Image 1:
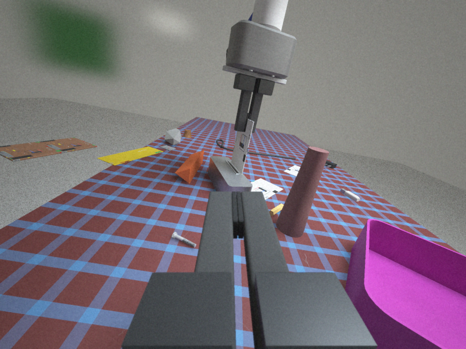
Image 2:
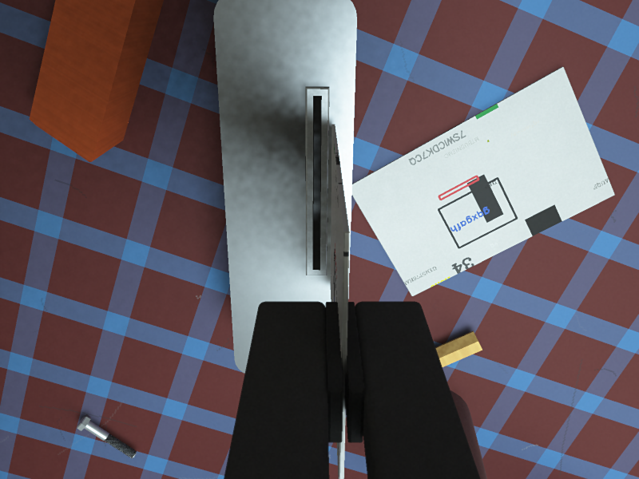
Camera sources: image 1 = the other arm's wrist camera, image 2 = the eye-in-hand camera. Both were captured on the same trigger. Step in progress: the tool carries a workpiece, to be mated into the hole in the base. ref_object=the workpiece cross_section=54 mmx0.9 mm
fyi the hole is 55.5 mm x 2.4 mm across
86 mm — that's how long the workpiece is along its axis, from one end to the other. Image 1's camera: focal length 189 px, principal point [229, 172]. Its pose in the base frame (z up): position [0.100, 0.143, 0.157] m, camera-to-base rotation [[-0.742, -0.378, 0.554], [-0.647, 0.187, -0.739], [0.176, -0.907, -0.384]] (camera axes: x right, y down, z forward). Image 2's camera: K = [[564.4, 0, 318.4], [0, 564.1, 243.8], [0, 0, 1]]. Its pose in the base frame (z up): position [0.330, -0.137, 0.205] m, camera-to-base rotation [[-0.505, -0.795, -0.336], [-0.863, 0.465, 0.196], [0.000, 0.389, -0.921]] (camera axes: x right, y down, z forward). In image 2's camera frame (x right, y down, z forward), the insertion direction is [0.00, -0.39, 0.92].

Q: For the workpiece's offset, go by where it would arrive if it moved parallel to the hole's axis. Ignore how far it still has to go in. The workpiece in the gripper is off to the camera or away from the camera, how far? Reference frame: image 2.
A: Away from the camera, 7.5 mm.
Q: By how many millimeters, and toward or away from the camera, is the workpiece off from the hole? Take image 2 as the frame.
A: 7.5 mm away from the camera.
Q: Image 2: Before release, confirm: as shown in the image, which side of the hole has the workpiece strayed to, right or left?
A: Right
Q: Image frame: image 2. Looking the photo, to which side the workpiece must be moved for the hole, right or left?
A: Left
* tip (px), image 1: [236, 168]
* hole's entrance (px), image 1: [232, 166]
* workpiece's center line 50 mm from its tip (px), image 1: [241, 140]
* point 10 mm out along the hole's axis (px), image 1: [233, 161]
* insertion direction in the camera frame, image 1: [-0.18, 0.91, 0.38]
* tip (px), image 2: [332, 210]
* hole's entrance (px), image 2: [316, 188]
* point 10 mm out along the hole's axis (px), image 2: [316, 198]
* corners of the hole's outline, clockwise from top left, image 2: [313, 95], [321, 95], [320, 270], [312, 269]
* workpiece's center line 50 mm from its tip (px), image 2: [337, 283]
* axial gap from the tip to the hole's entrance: 0.1 mm
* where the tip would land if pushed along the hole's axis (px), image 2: [332, 210]
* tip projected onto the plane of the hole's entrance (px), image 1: [236, 168]
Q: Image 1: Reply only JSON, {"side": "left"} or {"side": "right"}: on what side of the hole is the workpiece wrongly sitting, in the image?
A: {"side": "right"}
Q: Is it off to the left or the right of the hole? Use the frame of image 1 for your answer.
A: right
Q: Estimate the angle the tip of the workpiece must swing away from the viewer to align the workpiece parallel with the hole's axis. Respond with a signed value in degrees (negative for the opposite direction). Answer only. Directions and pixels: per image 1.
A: 0.0
